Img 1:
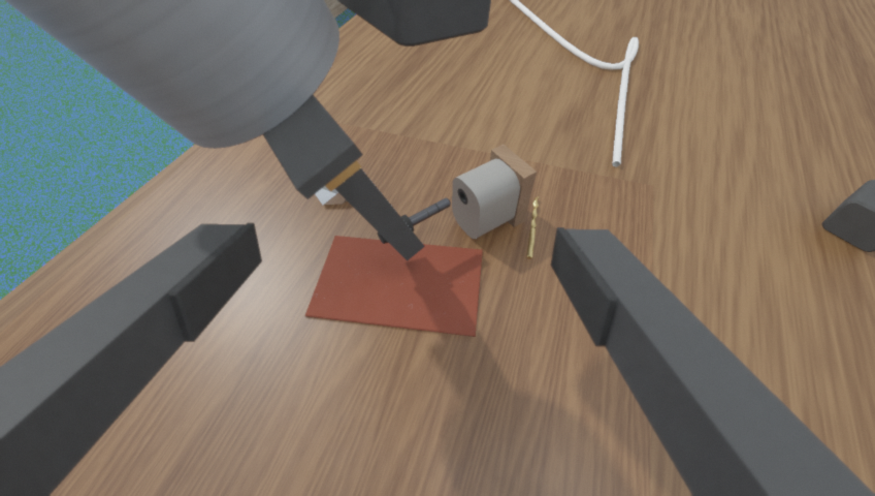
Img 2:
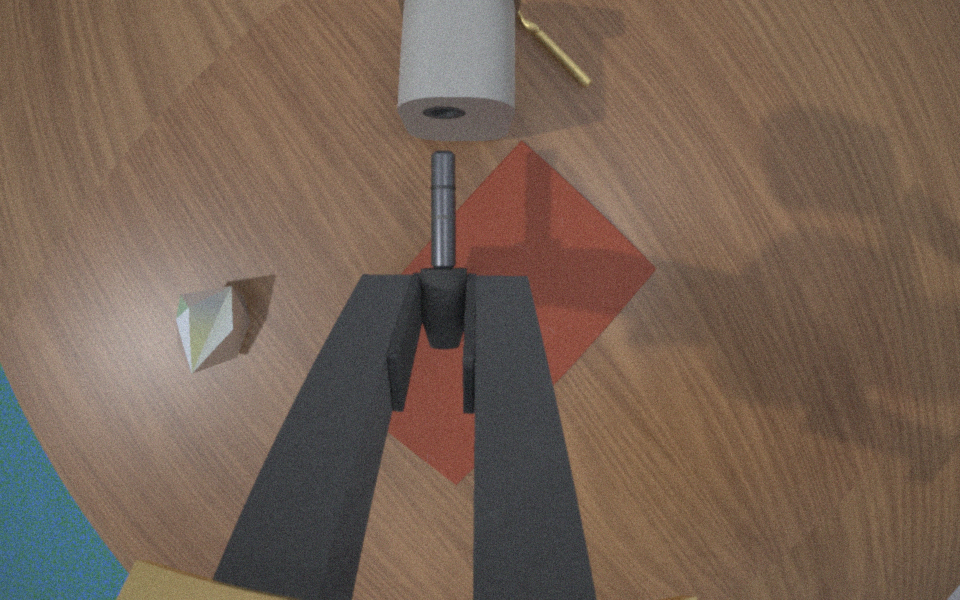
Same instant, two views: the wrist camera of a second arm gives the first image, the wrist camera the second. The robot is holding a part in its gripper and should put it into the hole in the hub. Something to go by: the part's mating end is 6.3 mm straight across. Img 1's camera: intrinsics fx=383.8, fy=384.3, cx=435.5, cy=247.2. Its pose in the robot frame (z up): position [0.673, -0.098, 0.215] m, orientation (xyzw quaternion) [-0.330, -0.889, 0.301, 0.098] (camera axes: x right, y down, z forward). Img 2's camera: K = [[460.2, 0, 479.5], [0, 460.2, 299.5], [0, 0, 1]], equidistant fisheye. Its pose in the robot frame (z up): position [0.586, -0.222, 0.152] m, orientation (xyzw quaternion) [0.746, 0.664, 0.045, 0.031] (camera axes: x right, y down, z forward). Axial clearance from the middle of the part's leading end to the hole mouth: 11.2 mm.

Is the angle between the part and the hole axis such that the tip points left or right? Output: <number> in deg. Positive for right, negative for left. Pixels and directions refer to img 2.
-1

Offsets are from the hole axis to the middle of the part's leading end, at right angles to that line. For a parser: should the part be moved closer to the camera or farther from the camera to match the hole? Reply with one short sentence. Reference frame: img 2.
It should be moved farther from the camera.

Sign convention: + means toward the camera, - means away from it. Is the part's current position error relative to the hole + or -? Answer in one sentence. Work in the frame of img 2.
The error is +.
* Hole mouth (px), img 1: (462, 196)
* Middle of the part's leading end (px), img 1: (448, 201)
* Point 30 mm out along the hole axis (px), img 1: (423, 215)
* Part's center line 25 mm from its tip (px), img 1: (415, 219)
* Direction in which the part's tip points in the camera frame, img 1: [0.83, -0.47, 0.30]
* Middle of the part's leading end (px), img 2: (443, 151)
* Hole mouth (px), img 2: (444, 112)
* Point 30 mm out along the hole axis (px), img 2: (441, 224)
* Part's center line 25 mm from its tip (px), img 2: (443, 249)
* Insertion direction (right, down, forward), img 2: [0.01, -0.99, -0.11]
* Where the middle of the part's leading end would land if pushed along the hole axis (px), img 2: (444, 110)
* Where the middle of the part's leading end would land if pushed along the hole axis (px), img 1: (463, 194)

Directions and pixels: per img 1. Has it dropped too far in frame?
No

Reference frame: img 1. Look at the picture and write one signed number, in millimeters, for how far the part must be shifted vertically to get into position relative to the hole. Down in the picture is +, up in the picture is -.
+1.1 mm

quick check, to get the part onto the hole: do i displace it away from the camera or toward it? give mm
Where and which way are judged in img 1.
away from the camera, 1.8 mm

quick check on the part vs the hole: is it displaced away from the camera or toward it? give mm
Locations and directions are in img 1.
toward the camera, 1.8 mm
